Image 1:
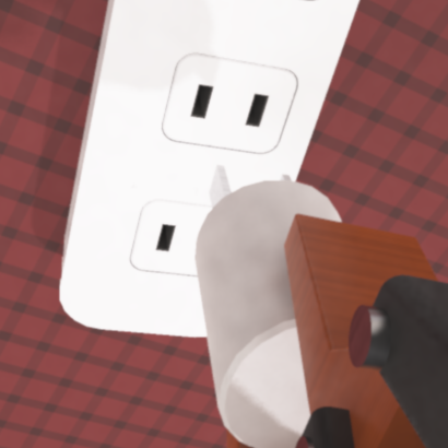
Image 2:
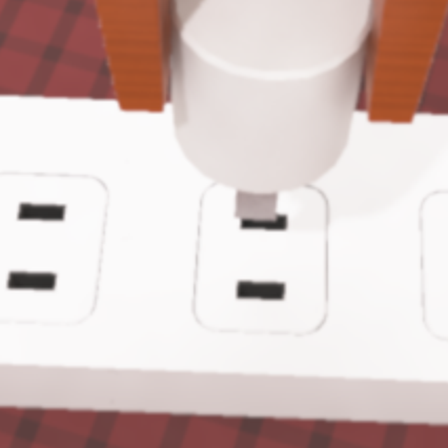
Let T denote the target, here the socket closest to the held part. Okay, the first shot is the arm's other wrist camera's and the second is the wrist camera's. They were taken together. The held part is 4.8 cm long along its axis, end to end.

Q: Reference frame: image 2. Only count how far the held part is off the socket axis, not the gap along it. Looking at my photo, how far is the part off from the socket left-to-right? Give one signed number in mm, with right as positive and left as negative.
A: -1.4 mm
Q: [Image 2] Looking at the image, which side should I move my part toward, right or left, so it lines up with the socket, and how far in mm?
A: Right, 1.4 mm
